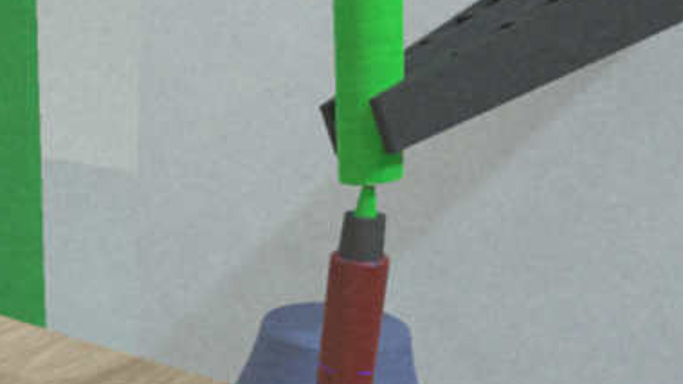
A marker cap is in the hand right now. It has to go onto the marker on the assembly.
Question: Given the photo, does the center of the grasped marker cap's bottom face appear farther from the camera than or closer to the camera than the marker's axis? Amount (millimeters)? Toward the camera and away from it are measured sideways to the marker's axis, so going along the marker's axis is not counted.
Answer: Hard to tell from this view: somewhere between 1.0 mm farther and 12.0 mm farther. I'd look again from closer, or from another side.
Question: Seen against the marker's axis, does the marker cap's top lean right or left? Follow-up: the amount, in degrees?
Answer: 8° left
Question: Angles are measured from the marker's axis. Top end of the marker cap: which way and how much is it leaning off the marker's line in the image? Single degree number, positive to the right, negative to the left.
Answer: -8°
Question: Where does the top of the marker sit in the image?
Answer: [368, 186]
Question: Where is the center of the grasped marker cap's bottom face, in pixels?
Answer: [370, 179]
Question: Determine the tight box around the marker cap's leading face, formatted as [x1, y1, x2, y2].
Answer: [338, 172, 403, 185]
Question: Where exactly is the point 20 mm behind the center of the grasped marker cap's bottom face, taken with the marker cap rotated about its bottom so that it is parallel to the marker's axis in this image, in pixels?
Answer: [379, 106]
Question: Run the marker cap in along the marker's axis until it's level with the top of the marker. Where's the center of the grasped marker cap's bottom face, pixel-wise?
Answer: [370, 184]
